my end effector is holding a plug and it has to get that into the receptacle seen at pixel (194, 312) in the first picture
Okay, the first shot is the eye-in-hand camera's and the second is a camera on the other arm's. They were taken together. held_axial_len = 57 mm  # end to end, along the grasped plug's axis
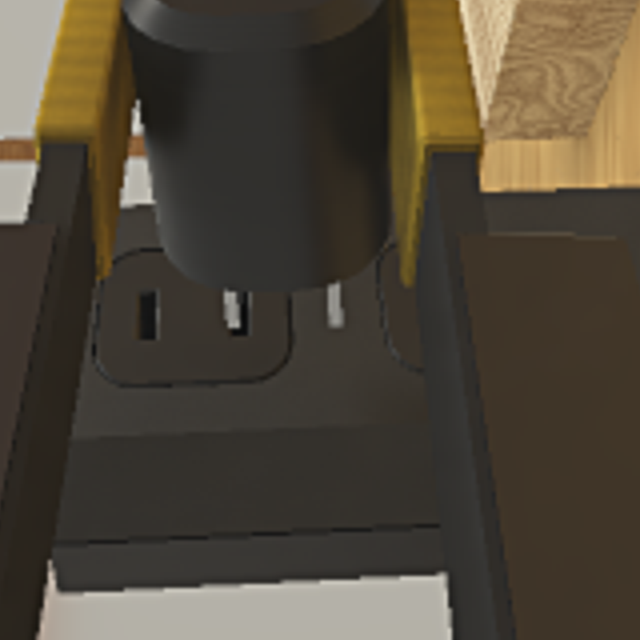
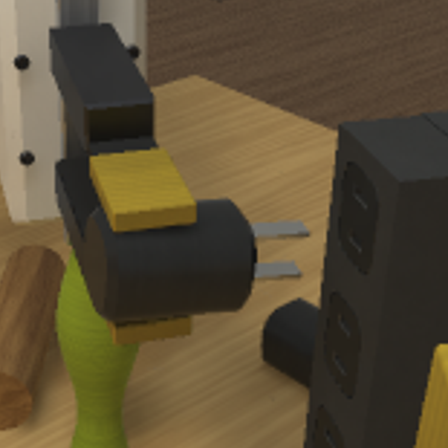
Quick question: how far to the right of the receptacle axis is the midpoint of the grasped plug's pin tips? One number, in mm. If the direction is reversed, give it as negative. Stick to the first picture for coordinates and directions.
12

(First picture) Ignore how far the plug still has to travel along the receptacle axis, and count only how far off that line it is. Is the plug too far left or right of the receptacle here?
right

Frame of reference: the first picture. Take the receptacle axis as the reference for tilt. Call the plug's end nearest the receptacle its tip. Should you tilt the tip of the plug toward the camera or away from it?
away

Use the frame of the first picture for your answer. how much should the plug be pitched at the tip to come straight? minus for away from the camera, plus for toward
-2°

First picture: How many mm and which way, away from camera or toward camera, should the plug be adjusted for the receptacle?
8 mm away from the camera.

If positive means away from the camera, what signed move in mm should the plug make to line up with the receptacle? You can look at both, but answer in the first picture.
+8 mm

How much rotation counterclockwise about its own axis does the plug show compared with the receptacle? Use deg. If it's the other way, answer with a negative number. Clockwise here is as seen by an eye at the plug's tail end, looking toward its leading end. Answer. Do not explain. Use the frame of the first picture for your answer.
-3

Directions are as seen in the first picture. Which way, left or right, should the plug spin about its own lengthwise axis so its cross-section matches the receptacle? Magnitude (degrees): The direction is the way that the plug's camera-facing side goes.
3° right

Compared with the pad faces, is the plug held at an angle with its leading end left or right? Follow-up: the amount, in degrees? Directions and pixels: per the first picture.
5° right

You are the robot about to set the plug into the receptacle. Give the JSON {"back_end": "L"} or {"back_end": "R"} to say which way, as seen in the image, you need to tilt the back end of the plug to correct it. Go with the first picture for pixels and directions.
{"back_end": "R"}

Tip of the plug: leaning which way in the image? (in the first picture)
Right
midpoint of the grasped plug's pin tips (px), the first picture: (285, 306)
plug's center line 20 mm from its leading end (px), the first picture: (275, 195)
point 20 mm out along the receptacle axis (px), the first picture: (188, 212)
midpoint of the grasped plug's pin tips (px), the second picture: (302, 249)
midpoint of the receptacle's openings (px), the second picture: (357, 218)
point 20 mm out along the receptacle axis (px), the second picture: (284, 226)
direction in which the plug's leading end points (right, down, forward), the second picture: [0.96, -0.06, 0.28]
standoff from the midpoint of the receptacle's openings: 11 mm
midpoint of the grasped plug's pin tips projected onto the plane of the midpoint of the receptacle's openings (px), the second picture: (340, 244)
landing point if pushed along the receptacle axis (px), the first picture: (284, 360)

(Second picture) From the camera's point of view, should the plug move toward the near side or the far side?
Toward the near side.

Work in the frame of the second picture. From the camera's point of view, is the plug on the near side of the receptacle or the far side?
The far side.

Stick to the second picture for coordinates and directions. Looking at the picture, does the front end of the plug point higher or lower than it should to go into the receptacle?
lower
